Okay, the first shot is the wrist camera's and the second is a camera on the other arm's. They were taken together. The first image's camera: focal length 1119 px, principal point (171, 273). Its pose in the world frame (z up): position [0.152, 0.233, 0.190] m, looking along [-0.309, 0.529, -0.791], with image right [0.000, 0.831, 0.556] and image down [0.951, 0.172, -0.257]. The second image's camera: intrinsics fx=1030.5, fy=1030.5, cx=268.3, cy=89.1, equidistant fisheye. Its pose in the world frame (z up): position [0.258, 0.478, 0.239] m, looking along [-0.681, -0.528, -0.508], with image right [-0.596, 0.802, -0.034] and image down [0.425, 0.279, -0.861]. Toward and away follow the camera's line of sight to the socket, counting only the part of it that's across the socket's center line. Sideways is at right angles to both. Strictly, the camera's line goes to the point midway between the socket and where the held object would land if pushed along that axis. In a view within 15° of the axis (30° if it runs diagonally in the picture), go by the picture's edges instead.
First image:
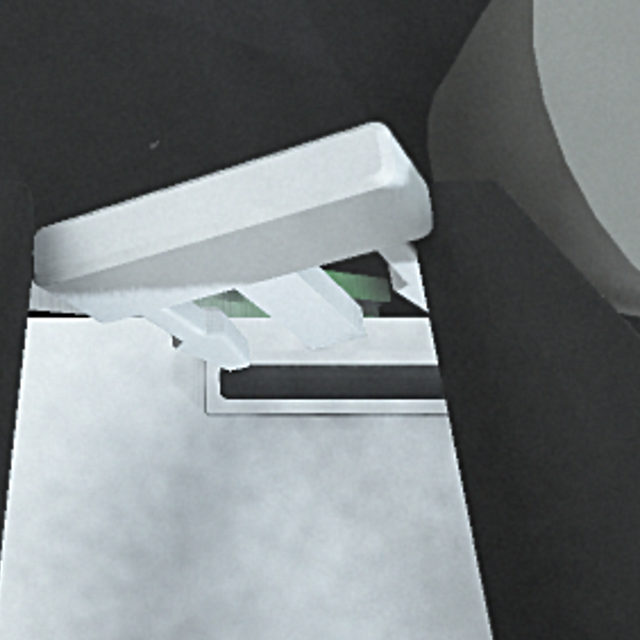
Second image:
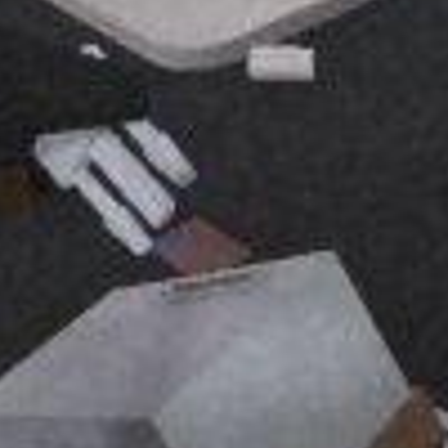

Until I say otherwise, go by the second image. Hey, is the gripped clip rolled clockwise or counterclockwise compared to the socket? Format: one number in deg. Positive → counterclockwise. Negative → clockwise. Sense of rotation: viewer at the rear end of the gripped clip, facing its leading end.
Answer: 6

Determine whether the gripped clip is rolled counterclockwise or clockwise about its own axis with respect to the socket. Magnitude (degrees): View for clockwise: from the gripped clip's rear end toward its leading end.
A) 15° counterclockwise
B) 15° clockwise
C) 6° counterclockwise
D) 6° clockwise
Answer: C

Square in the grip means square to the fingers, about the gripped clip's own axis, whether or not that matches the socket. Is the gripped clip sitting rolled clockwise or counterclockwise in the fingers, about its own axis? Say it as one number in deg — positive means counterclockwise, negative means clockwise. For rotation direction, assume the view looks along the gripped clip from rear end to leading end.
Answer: 5

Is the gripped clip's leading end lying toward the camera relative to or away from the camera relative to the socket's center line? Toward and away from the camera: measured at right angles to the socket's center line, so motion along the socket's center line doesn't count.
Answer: away

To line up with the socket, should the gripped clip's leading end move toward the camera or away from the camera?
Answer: toward

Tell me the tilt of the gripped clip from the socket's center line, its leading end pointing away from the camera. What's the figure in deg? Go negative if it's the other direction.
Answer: -25

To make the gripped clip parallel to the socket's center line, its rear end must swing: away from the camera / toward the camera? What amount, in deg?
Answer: toward, 25°

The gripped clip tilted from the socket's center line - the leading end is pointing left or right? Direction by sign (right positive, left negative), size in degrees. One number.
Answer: 12
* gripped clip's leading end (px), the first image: (338, 329)
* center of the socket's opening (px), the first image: (348, 381)
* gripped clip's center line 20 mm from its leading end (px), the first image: (281, 280)
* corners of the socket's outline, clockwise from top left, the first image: (219, 364), (476, 364), (479, 399), (219, 399)
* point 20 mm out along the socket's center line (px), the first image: (371, 348)
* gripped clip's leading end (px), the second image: (166, 217)
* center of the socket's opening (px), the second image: (205, 284)
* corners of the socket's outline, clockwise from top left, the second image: (155, 296), (168, 286), (261, 270), (247, 281)
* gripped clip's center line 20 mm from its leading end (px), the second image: (115, 160)
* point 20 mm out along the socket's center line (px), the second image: (165, 216)
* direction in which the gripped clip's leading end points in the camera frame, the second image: [0.68, 0.68, -0.27]
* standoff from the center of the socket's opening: 18.7 mm
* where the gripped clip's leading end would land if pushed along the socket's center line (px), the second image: (203, 279)
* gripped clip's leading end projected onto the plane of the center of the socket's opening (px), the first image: (320, 362)

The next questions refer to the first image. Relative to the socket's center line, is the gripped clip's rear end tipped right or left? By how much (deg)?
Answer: left, 25°
